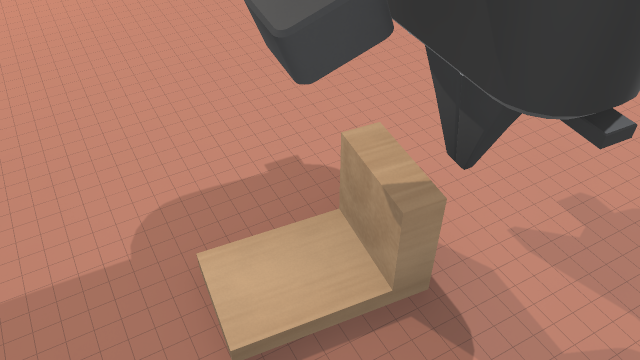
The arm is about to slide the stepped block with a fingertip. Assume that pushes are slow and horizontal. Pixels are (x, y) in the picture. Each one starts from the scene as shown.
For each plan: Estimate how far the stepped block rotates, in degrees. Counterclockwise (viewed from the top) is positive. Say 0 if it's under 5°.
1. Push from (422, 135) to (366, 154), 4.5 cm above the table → 8
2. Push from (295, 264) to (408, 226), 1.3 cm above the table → 0
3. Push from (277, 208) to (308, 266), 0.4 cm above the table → 30
